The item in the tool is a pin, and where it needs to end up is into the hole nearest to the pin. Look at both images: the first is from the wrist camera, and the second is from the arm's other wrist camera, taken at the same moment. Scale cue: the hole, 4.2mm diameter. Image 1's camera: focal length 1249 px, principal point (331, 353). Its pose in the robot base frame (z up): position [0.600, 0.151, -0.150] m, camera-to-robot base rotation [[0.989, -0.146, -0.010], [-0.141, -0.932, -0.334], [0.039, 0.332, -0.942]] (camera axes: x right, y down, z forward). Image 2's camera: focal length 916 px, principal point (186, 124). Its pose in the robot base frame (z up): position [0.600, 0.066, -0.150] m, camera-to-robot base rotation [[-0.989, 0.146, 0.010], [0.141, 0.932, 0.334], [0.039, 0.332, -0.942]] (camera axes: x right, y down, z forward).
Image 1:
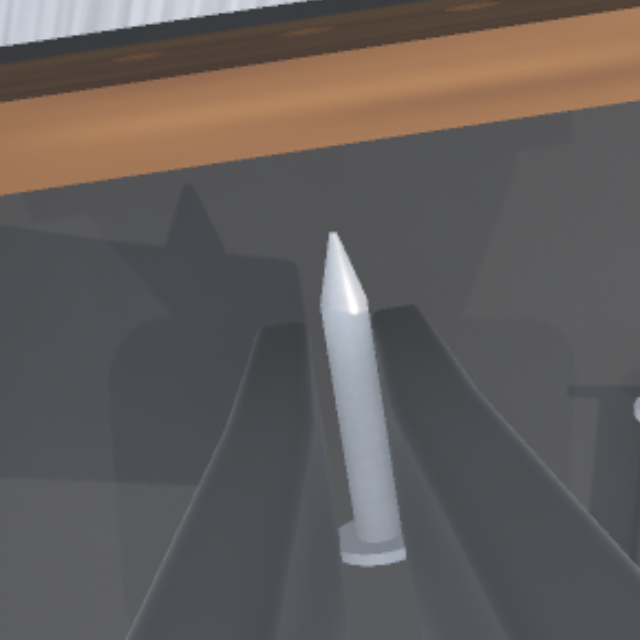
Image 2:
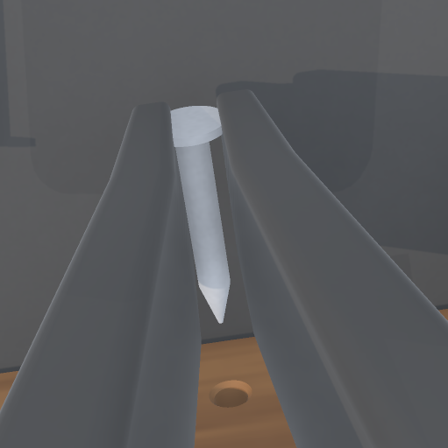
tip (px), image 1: (332, 232)
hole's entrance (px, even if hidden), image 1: (316, 107)
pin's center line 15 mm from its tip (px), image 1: (360, 410)
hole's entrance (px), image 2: (230, 393)
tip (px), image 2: (220, 321)
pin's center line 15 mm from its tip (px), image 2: (203, 216)
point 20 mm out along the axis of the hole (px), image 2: (209, 251)
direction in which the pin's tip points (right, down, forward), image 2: [0.15, 0.90, 0.41]
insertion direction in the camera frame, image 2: [0.14, 0.93, 0.33]
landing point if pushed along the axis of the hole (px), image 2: (231, 390)
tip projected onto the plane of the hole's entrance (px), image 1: (314, 106)

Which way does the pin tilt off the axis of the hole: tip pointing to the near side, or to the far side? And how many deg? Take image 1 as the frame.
5° to the far side

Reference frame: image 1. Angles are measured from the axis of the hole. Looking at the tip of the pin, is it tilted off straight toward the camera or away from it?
Away

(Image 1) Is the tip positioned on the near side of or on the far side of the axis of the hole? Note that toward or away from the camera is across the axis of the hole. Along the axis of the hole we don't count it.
far side

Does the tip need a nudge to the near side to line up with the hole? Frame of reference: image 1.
yes

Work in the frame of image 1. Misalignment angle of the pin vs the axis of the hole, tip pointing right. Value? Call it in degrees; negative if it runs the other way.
-1

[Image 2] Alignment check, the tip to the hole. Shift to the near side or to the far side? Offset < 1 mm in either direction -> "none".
none
